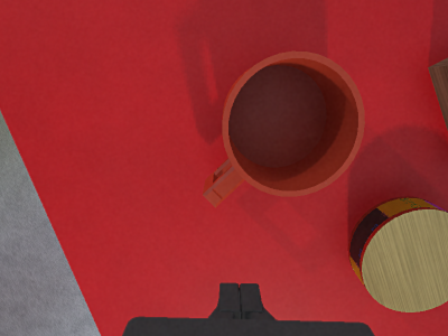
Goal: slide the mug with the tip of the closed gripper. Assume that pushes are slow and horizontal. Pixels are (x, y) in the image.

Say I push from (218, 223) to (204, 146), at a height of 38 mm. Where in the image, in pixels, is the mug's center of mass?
(275, 127)

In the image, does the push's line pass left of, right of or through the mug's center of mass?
Left of it

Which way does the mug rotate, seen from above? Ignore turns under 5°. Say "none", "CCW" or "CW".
CW
